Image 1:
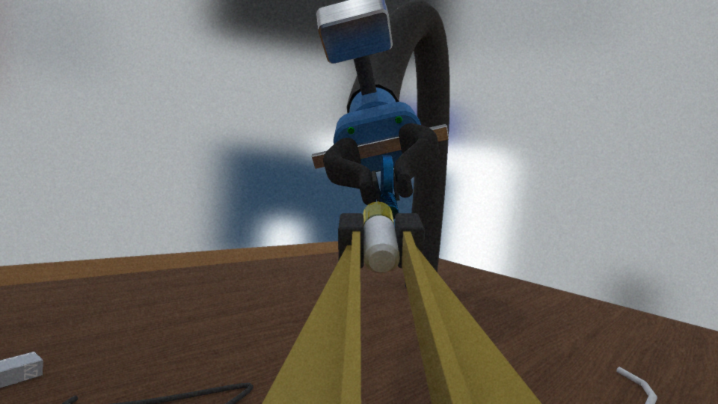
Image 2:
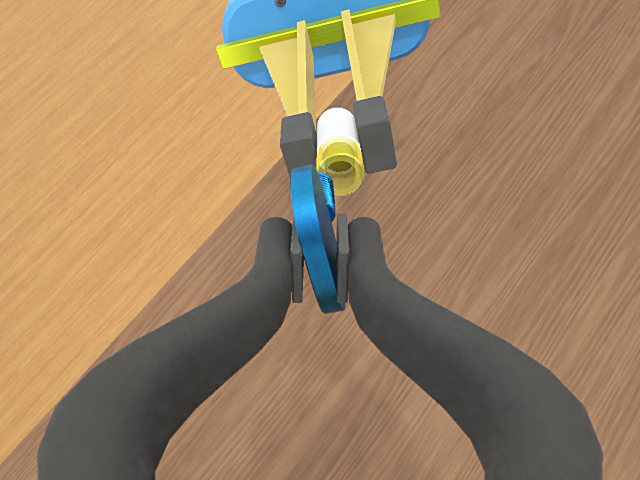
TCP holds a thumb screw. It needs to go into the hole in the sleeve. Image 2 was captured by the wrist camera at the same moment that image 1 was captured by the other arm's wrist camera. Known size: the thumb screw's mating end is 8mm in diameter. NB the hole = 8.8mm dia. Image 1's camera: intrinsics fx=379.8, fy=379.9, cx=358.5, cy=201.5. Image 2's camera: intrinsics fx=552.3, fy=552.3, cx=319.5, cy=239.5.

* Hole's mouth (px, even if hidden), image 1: [377, 214]
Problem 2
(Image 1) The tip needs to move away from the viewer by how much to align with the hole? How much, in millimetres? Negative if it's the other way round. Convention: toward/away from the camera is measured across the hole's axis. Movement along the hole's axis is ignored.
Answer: -1.4
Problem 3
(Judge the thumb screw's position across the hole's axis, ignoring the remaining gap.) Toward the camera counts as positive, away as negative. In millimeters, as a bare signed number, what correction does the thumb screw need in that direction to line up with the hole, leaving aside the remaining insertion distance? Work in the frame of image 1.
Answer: 1.4
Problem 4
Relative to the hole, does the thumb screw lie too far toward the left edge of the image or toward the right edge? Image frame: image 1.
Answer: It lies too far toward the right edge.
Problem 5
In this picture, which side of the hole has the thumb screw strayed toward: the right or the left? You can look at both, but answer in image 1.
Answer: It has strayed toward the right.
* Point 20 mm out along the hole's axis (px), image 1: [375, 196]
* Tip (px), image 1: [390, 213]
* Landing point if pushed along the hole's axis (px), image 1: [390, 215]
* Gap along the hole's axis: 2.3 mm
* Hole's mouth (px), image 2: [340, 175]
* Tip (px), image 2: [319, 185]
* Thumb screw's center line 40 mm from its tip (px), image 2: [319, 272]
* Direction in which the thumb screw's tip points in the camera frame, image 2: [0.00, -0.54, 0.84]
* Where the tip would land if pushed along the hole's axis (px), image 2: [319, 181]
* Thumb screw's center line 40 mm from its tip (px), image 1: [384, 180]
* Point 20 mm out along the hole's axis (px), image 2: [343, 211]
